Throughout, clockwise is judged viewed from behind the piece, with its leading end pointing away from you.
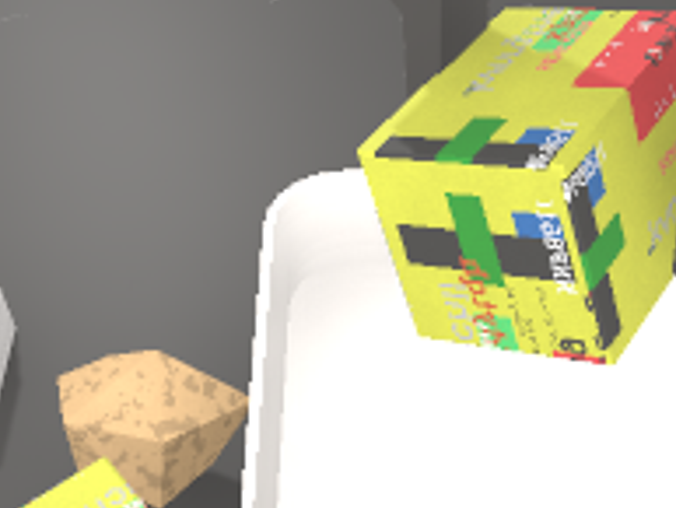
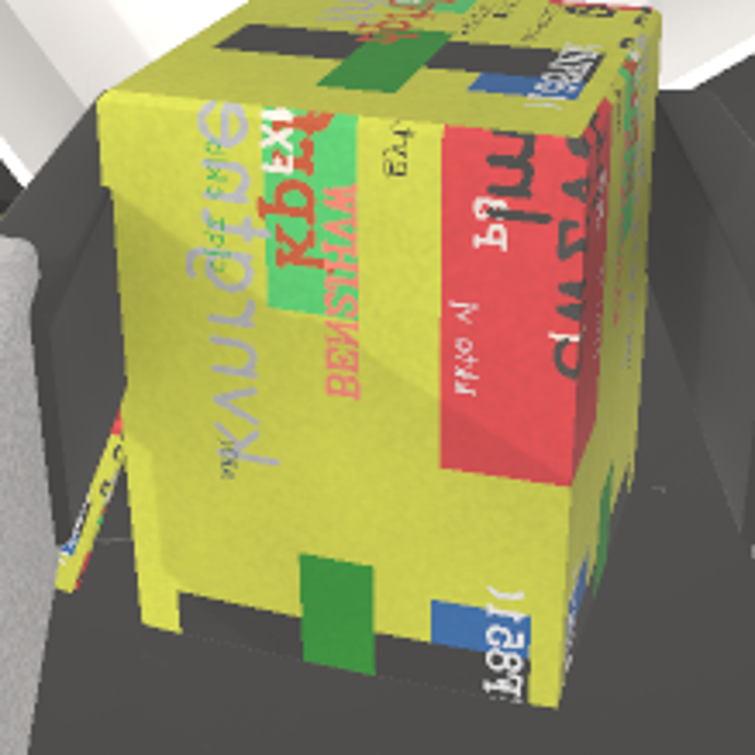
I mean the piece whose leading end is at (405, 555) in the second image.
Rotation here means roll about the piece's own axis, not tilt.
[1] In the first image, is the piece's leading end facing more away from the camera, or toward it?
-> Toward
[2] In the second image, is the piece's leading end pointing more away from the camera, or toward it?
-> Away
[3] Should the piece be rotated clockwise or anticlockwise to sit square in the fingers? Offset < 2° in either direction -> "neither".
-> Anticlockwise
